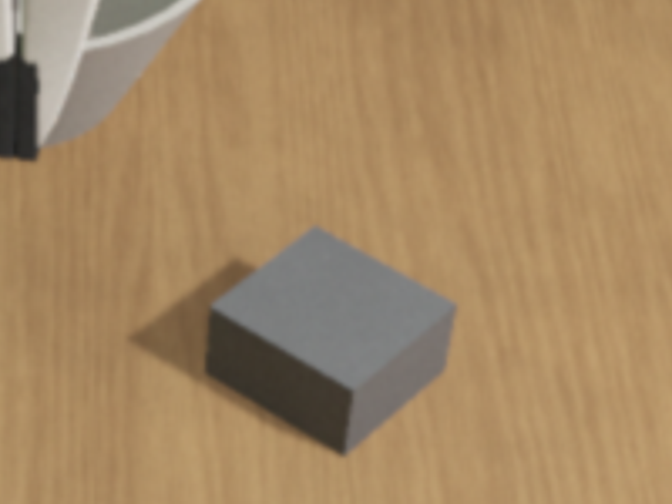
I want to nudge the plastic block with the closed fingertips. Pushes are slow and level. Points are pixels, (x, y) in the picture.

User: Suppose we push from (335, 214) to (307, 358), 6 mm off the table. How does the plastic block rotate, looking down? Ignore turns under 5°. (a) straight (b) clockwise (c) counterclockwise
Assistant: c
